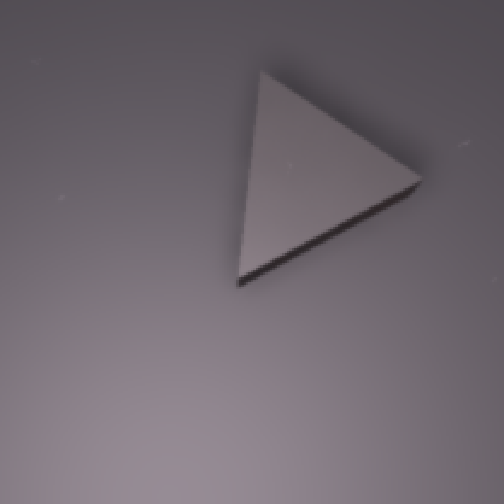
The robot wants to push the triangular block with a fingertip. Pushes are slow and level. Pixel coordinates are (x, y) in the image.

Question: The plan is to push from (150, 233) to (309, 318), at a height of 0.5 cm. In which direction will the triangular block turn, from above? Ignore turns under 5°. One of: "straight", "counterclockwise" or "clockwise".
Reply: counterclockwise
